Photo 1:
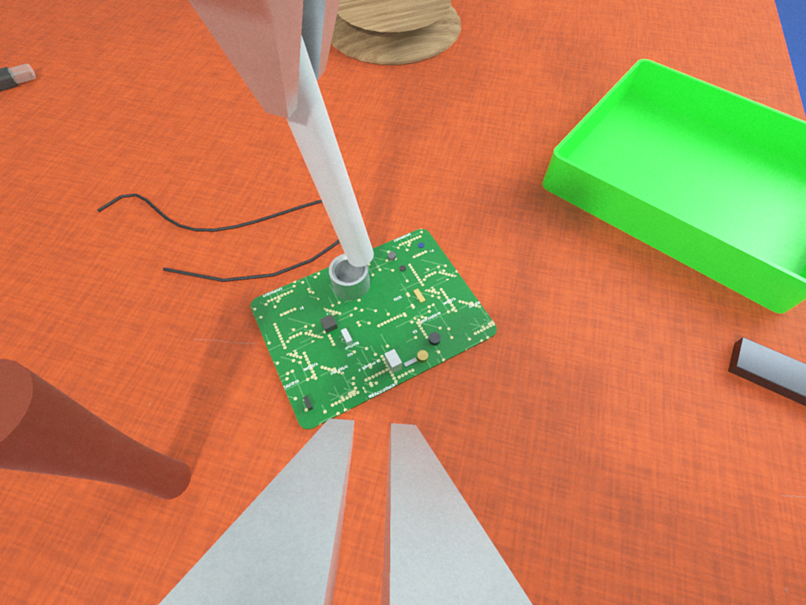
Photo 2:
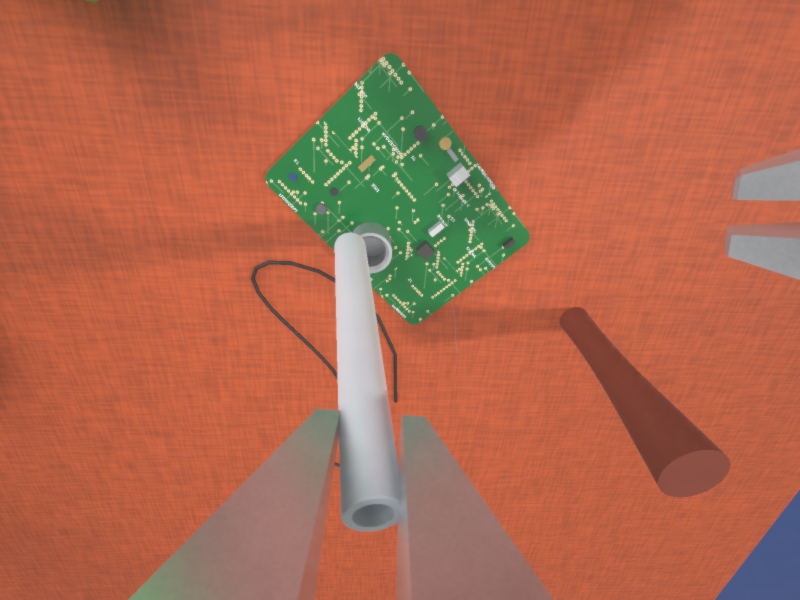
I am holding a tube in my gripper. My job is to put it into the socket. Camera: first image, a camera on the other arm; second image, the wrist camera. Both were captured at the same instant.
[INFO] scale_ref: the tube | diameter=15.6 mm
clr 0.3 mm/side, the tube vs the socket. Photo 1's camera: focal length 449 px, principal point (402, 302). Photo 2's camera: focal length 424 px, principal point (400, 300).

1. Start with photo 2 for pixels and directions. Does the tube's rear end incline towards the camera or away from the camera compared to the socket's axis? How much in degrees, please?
away, 5°
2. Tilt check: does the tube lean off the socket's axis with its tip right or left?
left
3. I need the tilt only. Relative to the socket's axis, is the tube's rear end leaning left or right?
right
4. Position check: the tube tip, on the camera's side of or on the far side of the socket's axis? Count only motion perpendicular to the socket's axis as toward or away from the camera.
camera's side
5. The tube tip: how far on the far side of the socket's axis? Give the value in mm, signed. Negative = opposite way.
-3.2
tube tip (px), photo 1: (360, 255)
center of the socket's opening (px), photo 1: (348, 269)
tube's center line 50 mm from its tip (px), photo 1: (339, 199)
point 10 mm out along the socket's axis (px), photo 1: (346, 258)
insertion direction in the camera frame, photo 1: [0.00, 0.51, 0.86]
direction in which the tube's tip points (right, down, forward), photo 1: [0.12, 0.45, 0.89]
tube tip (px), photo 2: (350, 246)
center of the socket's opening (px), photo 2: (370, 253)
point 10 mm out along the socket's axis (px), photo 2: (370, 261)
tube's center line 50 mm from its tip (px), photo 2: (355, 303)
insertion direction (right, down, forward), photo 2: [-0.05, -0.49, 0.87]
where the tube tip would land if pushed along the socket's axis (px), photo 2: (350, 245)
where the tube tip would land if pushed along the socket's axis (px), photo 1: (360, 256)
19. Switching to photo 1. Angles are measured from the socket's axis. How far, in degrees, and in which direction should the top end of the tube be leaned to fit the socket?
7° to the right
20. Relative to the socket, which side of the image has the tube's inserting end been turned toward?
Right
